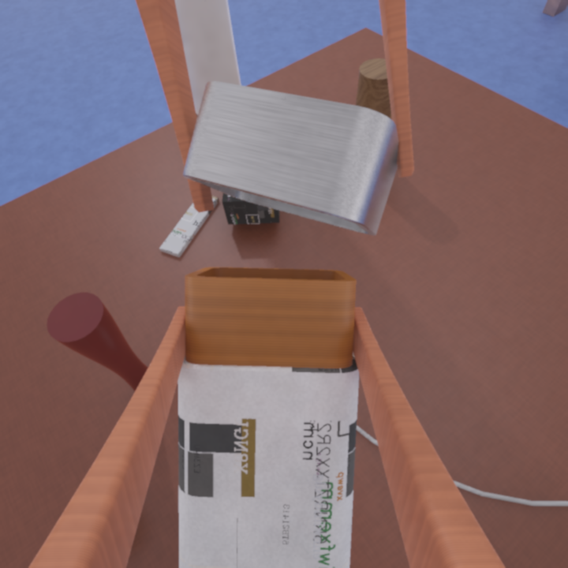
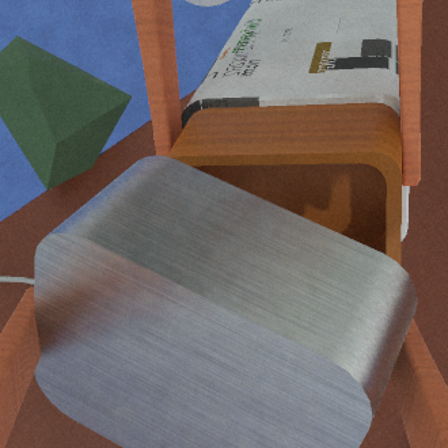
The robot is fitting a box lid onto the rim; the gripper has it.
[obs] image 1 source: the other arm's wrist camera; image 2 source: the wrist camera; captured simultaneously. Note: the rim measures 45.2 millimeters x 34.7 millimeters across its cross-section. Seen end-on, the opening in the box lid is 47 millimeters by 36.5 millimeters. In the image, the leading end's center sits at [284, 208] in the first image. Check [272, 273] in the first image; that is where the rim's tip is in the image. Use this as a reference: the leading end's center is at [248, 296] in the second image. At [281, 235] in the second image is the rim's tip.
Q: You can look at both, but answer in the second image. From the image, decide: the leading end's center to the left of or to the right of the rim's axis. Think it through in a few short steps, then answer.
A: Leading end at [248, 296], rim at [281, 235]
Gap along the axis ≈ 19.0 mm
Pushed straight on, it lands at [265, 237]
Its miss has a component of 15.0 px to the left
Scale that way ≈ 5.18 px/mm
Offset = 15.0 / 5.18 = 2.9 mm
So: left
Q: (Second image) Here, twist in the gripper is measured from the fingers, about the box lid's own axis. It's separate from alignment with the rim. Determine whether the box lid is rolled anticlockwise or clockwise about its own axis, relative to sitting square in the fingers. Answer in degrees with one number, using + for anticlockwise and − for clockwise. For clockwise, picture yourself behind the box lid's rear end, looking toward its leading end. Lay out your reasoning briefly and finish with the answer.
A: Across its leading end, its midline runs from [121, 234] to [387, 364]
Square in the fingers, that would run from [120, 252] to [394, 347]
So it's rolled about 9° clockwise
So: -9
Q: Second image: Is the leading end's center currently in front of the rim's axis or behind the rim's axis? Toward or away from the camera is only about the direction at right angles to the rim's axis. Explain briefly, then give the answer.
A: The second image: leading end at [248, 296], rim at [281, 235]
The first image: leading end at [284, 208], rim at [272, 273]
Let g be the gap along the axis, d the offset away from the second image's camera, and s the offset to the right in the second image
s ≈ -2.9 mm
In the second image it looks 11.5 mm out along the axis: 0.55 g + 0.83 d + 0.02 s = 11.5
In the first image it looks 18.9 mm out along the axis: 1.0 g + 0.09 d + 0.03 s = 18.9
Solving: g = 18.9 mm, d = 1.4 mm
So: behind
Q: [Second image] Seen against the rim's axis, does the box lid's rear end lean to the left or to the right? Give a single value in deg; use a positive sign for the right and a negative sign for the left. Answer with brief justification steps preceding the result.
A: Leading end at [248, 296]
20 mm back along its center line: [193, 374]
If it were straight, that would be at [225, 379]
The difference has a component of 32.8 px to the left
At about 6.7 px/mm, that's 32.8 / 6.7 = 4.9 mm
Its rear end leans asin(4.9 / 20) = 14° that way, so its leading end points to the right
So: -14
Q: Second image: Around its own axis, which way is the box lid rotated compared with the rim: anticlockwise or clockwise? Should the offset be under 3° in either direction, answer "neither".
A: clockwise
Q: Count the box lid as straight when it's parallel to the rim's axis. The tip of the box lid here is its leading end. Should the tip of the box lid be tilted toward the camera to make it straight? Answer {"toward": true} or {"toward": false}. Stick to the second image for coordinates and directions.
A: {"toward": false}
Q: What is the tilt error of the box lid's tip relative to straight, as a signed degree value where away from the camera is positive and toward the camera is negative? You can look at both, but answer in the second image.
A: -4°
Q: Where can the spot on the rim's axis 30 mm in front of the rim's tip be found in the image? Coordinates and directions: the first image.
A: [274, 168]
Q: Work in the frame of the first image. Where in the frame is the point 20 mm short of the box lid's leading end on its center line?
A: [304, 139]
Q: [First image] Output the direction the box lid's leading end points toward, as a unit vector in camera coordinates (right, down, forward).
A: [-0.28, 0.95, 0.12]
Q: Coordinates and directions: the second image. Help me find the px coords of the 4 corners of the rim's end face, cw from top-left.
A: [153, 156], [402, 151], [400, 309], [182, 304]
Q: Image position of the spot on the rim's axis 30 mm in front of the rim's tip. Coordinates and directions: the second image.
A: [256, 338]
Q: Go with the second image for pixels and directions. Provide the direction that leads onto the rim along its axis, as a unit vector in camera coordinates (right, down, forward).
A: [0.17, -0.55, 0.82]
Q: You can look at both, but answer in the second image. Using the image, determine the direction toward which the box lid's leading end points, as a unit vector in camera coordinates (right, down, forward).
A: [0.42, -0.53, 0.74]
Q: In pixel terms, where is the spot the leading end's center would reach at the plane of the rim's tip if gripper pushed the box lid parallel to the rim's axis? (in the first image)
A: [283, 273]
